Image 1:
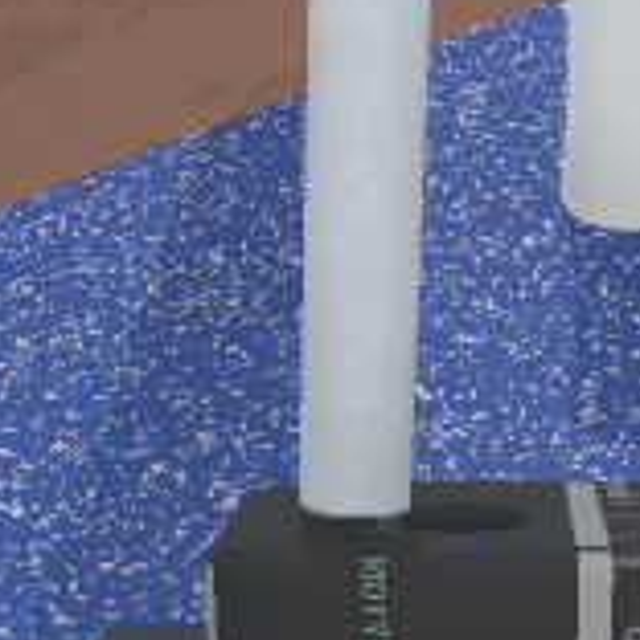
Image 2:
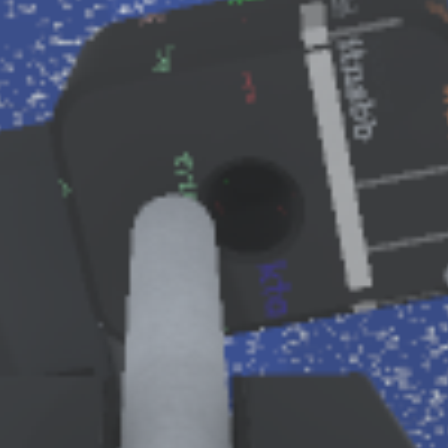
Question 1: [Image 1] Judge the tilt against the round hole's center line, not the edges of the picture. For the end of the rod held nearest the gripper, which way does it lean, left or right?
right
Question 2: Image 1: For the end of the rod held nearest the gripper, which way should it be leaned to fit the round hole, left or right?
left
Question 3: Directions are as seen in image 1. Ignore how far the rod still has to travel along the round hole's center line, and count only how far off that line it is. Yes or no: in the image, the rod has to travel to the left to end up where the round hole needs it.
No
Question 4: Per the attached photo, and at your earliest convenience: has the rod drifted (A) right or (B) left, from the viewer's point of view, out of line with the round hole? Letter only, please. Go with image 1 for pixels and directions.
B
